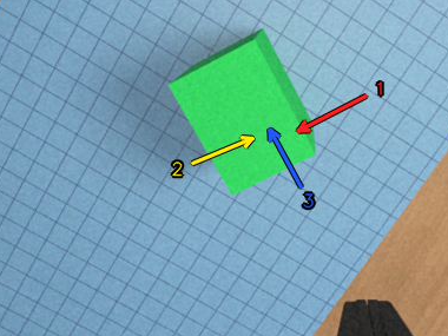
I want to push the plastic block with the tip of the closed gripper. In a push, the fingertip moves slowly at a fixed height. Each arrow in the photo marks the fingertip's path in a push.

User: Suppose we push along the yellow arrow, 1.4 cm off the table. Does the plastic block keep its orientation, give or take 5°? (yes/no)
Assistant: no

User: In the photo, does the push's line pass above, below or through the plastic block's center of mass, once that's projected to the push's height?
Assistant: Below it

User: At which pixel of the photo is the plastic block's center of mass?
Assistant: [248, 106]

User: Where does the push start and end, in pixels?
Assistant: From [192, 163] to [252, 138]
